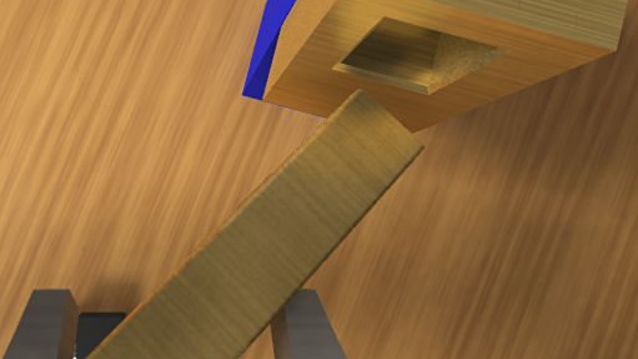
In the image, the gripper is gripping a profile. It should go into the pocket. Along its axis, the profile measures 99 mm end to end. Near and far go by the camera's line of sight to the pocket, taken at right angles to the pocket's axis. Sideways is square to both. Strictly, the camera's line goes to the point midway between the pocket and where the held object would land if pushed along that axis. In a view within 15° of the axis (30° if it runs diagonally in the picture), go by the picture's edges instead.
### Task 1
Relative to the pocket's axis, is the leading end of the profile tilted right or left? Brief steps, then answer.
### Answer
Leading end at [367, 136]
50 mm back along its center line: [232, 278]
If it were straight, that would be at [318, 334]
The difference has a component of 85.9 px left
At about 4.55 px/mm, that's 85.9 / 4.55 = 18.9 mm
Its back end leans asin(18.9 / 50) = 22° that way, so its leading end points right
So: Right
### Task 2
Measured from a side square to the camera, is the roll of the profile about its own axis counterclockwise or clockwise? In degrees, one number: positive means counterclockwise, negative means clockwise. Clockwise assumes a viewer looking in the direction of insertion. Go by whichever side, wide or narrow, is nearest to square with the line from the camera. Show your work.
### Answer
Across its leading end, its midline runs from [337, 108] to [397, 164]
Square to the camera, that would run from [335, 110] to [400, 162]
So it's rolled about 7° clockwise
So: -7
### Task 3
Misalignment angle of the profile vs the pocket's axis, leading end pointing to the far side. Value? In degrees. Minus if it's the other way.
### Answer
26
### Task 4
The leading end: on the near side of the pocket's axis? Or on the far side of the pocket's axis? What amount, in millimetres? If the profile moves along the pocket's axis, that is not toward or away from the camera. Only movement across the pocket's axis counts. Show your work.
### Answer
Leading end at [367, 136], pocket at [409, 61]
Gap along the axis ≈ 13.0 mm
Pushed straight in, it lands at [380, 85]
Its miss has a component of 27.1 px to the far side
Scale that way ≈ 2.03 px/mm
Offset = 27.1 / 2.03 = 13.3 mm
So: 13.3 mm to the far side
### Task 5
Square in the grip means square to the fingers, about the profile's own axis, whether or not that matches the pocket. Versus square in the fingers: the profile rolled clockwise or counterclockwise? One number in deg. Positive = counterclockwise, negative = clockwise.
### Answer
-10
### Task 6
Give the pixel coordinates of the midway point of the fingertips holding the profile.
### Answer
[173, 298]
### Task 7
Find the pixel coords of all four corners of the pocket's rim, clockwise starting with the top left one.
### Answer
[338, 68], [387, 21], [499, 52], [426, 91]
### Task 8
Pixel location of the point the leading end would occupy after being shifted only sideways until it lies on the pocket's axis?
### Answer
[394, 119]
